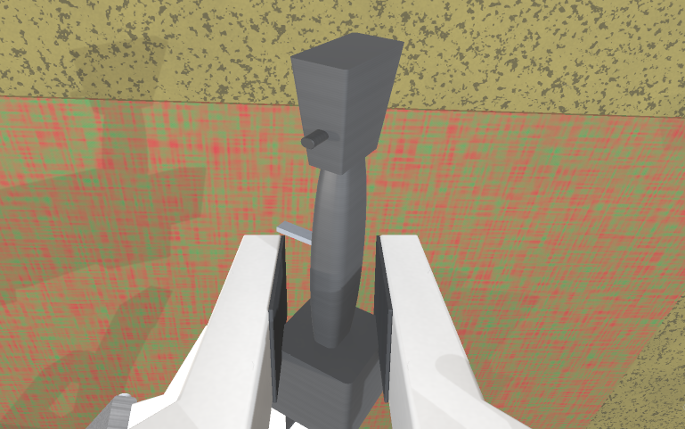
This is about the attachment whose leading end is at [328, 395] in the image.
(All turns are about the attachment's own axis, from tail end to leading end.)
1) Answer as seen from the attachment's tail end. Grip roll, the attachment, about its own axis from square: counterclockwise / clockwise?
clockwise

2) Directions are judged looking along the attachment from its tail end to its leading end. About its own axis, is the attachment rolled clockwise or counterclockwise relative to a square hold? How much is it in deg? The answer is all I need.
clockwise, 31°

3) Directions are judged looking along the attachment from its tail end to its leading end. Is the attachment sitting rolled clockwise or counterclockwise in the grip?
clockwise
